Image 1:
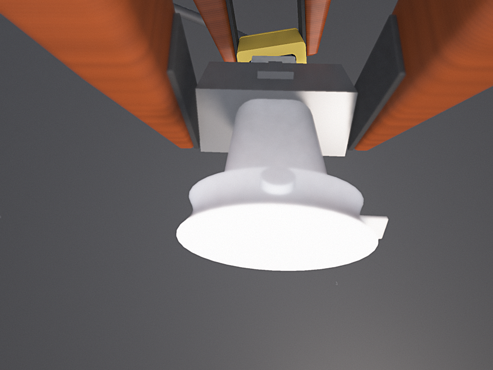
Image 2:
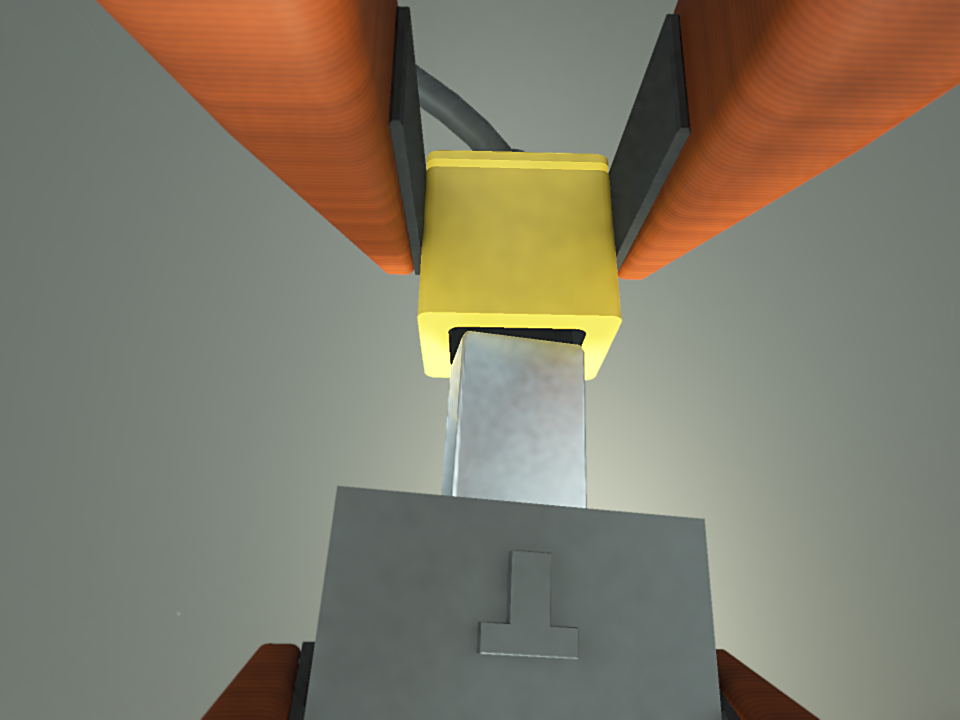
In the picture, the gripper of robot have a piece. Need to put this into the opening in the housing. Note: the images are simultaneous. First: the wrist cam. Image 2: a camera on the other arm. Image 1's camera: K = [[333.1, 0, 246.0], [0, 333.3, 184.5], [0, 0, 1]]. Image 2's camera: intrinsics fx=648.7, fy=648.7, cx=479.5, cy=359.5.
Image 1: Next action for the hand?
Tilt the piece's tail end 2.3° right, pivoting on its tip. Twist it 9.0° counterclockwise, as seen from its tail end. Move the piece 2.1 mm away from the camera. Then push it straight in.
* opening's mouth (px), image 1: (273, 75)
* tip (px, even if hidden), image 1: (272, 71)
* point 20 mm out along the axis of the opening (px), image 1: (276, 94)
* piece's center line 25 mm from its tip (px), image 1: (273, 96)
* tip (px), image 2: (515, 354)
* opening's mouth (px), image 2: (514, 349)
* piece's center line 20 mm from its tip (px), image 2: (510, 509)
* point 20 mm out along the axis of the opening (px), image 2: (516, 498)
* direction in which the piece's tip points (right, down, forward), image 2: [0.05, -0.91, 0.40]
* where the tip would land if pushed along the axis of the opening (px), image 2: (515, 342)
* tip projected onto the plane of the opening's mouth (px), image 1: (272, 69)

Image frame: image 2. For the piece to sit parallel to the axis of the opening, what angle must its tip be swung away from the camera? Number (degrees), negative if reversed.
-0.2

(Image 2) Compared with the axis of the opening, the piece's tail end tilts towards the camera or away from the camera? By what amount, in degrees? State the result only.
0.2° towards

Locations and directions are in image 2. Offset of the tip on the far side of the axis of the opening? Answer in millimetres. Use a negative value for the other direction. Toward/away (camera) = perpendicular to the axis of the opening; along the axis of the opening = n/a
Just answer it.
-2.1

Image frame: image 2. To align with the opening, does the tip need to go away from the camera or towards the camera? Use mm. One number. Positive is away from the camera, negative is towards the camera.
2.1
